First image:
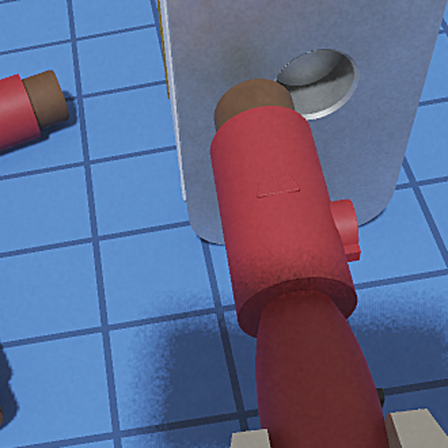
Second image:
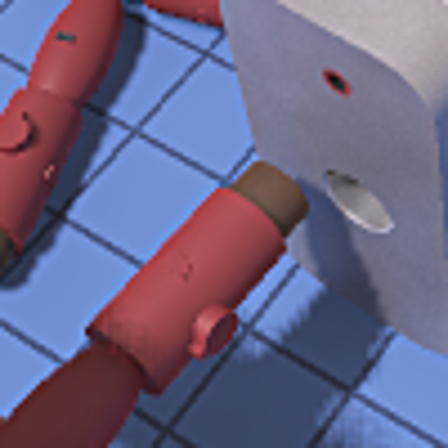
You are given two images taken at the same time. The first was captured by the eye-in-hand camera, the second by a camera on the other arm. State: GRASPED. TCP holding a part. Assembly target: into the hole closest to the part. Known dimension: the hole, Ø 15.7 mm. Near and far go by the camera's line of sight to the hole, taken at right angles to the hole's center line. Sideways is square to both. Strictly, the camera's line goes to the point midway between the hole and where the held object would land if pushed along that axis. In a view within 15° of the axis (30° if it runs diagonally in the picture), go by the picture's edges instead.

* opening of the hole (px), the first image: [314, 86]
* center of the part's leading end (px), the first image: [252, 109]
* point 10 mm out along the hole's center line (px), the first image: [325, 121]
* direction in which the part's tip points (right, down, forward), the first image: [-0.06, -0.85, 0.52]
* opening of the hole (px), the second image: [356, 202]
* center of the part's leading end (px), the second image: [281, 187]
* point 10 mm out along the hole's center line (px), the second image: [325, 238]
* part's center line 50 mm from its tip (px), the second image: [107, 378]
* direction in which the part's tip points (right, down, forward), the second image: [0.60, -0.65, 0.47]
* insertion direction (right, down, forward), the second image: [0.60, -0.65, 0.47]
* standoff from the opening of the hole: 6.8 mm
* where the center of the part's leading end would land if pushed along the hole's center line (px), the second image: [302, 163]
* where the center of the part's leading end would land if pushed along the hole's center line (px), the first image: [247, 85]
